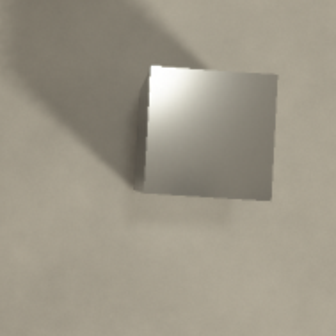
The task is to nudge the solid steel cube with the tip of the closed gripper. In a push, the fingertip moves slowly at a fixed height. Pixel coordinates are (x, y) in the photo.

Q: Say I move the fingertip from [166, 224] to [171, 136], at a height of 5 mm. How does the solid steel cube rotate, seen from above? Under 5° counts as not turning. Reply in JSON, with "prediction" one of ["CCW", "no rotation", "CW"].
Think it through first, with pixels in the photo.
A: In the photo, it goes mostly up.
The center of mass is at [197, 139]. Projected to the push's height, it's at [187, 142].
The push's line passes left of the center of mass.
Pushing up, left of the center of mass, turns it clockwise.
Answer: {"prediction": "CW"}
